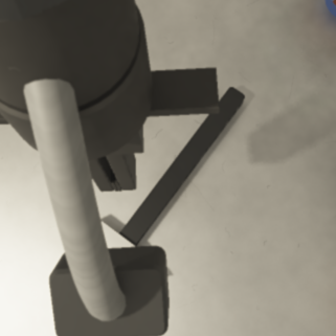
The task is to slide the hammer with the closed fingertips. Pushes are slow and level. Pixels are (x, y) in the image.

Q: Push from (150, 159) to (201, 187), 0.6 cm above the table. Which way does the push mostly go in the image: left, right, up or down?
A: right

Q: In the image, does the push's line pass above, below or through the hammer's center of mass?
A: Above it

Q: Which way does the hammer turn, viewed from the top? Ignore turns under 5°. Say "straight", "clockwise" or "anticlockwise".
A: clockwise
